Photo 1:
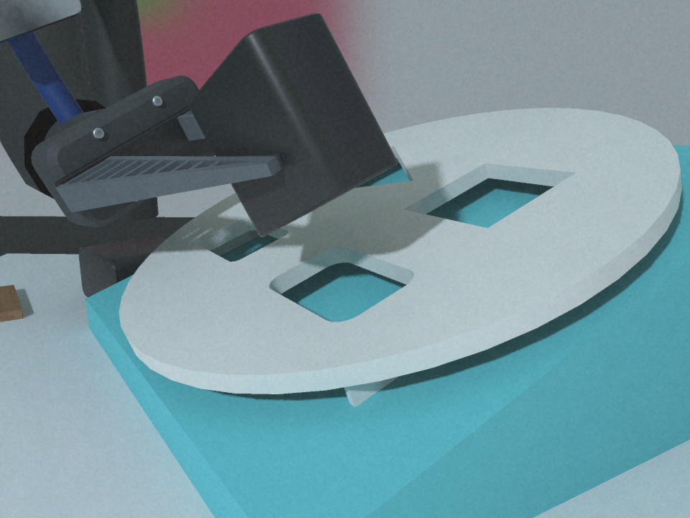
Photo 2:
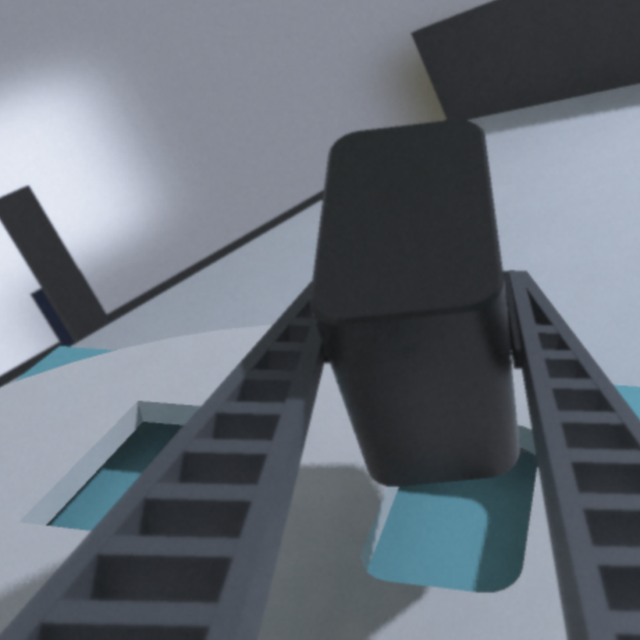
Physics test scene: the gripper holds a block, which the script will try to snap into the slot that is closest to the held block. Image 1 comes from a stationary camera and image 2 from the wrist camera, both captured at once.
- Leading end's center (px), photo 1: [326, 203]
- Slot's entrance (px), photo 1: [337, 279]
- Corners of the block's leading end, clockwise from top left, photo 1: [257, 240], [335, 196], [403, 161], [319, 207]
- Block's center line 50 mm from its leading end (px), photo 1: [258, 75]
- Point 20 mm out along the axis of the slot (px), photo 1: [320, 233]
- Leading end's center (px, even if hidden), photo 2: [439, 377]
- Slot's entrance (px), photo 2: [458, 492]
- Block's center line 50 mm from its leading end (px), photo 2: [409, 226]
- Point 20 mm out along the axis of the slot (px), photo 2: [455, 426]
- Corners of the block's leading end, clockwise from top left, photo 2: [377, 300], [496, 287], [519, 473], [369, 488]
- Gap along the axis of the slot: 31 mm
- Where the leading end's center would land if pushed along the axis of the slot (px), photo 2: [446, 480]
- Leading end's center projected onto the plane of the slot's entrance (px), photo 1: [351, 277]
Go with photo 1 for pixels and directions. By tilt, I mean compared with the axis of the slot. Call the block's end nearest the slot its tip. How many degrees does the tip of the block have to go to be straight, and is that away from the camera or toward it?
19°, away from the camera
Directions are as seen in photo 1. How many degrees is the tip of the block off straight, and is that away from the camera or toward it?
19°, toward the camera
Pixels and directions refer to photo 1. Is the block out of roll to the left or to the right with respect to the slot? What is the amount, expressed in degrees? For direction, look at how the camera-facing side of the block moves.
Right, 12°
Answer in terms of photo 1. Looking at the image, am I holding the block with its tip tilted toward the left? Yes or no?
No
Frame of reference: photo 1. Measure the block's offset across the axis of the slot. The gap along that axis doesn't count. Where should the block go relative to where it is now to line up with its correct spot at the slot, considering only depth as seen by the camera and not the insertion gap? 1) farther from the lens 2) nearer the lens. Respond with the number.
1
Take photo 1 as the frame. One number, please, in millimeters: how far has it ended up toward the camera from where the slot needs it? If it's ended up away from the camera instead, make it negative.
+2 mm
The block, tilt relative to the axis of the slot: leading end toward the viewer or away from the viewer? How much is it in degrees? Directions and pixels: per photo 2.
Away, 21°
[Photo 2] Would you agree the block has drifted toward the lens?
No
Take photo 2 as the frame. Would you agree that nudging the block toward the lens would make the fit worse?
No
